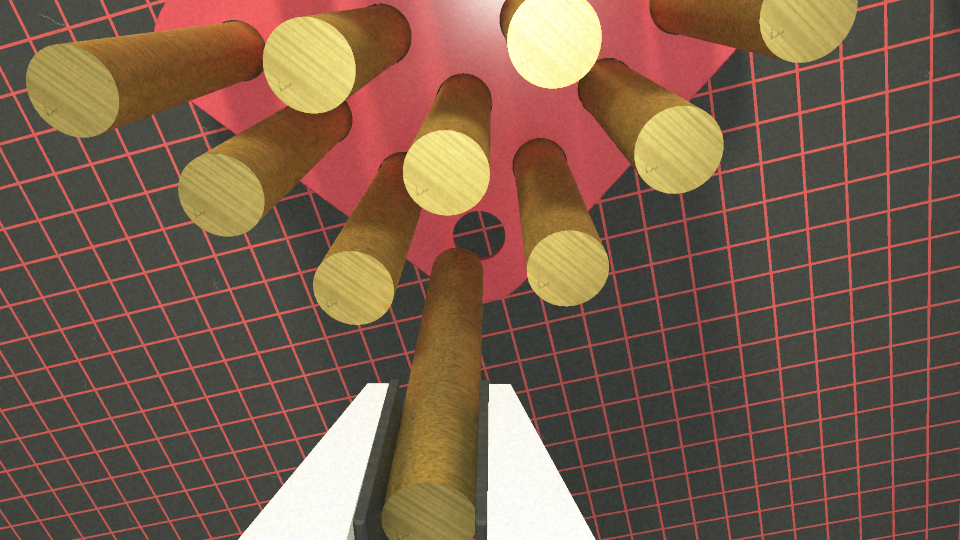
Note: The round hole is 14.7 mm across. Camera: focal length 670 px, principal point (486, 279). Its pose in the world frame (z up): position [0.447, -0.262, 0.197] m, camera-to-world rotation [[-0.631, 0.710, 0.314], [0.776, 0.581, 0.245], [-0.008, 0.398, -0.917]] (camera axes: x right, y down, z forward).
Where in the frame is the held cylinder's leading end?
(457, 271)
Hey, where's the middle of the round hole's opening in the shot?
(479, 236)
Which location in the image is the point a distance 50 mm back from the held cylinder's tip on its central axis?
(446, 367)
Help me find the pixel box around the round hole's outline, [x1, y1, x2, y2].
[452, 211, 505, 260]
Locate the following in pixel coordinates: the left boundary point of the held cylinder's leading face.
(431, 269)
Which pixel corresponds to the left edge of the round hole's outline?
(452, 233)
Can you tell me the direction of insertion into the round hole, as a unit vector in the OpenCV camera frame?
[0.01, -0.40, 0.92]
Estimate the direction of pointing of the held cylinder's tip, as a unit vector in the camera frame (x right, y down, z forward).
[0.00, -0.40, 0.92]
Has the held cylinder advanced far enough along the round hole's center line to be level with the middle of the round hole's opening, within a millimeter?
no
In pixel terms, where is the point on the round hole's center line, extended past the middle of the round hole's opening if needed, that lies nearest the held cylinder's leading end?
(478, 249)
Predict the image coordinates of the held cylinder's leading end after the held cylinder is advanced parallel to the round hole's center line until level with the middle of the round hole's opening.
(459, 257)
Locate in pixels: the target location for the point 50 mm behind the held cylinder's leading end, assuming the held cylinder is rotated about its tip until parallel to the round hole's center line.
(445, 367)
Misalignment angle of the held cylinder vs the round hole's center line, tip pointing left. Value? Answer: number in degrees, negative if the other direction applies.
0
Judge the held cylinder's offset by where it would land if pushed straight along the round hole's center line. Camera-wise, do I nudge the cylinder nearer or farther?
nearer
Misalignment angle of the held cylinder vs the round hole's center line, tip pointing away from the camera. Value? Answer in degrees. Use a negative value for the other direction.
0
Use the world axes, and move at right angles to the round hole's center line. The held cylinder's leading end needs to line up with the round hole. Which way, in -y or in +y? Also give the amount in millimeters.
+y, 0.3 mm
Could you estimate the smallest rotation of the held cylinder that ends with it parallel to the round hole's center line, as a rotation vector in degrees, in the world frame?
[0, 0, 0]
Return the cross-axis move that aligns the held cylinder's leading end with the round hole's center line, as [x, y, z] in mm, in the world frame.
[-8.6, 0.3, 0.0]
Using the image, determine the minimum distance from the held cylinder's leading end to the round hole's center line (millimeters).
8.6 mm
